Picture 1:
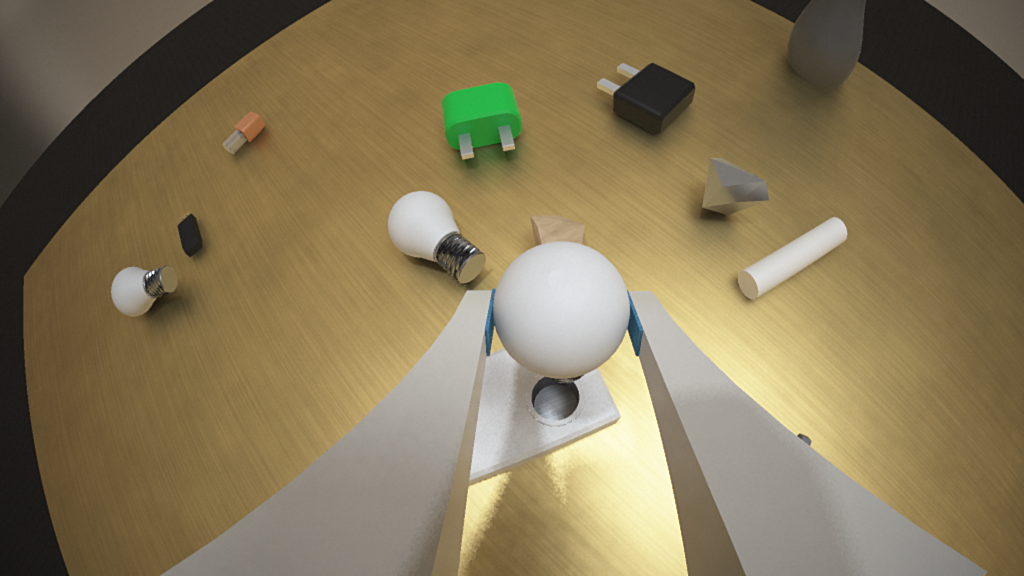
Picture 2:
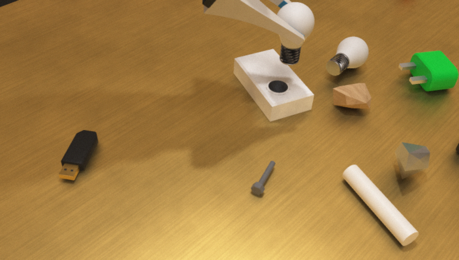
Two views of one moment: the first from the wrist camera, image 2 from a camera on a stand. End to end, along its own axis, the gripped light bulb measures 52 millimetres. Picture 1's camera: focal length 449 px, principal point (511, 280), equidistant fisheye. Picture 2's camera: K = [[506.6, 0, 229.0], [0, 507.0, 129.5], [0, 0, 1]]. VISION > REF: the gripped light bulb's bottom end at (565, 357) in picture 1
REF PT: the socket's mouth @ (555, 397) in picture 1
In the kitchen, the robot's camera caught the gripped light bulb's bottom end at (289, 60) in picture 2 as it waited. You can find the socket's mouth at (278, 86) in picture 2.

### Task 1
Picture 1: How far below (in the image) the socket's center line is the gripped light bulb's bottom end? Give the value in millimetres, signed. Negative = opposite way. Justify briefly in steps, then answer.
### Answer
Bottom at (565, 357), socket at (555, 397)
Gap along the axis ≈ 31.4 mm
Pushed straight in, it lands at (564, 382)
Its miss has a component of 14.5 px up in the image
Scale that way ≈ 2.63 px/mm
Offset = 14.5 / 2.63 = 5.5 mm
So: -5.5
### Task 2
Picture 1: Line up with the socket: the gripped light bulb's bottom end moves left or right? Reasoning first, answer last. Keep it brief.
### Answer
Bottom at (565, 357), socket at (555, 397)
Gap along the axis ≈ 31.4 mm
Pushed straight in, it lands at (564, 382)
Its miss has a component of 9.4 px right
Scale that way ≈ 2.72 px/mm
Offset = 9.4 / 2.72 = 3.5 mm
So: Left
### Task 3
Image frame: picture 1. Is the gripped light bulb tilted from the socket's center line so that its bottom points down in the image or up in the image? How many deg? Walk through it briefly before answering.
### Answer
Bottom at (565, 357)
50 mm back along its center line: (559, 282)
If it were straight, that would be at (567, 284)
The difference has a component of 1.6 px up in the image
At about 4.46 px/mm, that's 1.6 / 4.46 = 0.4 mm
Its top leans asin(0.4 / 50) = 0° that way
So: 0 degrees
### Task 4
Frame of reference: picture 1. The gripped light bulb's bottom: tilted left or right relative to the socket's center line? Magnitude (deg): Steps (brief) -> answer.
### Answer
Bottom at (565, 357)
50 mm back along its center line: (559, 282)
If it were straight, that would be at (567, 284)
The difference has a component of 8.0 px left
At about 4.96 px/mm, that's 8.0 / 4.96 = 1.6 mm
Its top leans asin(1.6 / 50) = 2° that way, so its bottom points right
So: Right, 2 degrees
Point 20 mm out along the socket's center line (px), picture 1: (554, 384)
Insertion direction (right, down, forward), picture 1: [0.10, 0.45, 0.89]
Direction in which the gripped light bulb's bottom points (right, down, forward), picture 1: [0.13, 0.46, 0.88]
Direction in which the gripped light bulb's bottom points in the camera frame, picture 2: [-0.05, 0.74, 0.67]
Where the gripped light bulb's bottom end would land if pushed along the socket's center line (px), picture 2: (284, 88)
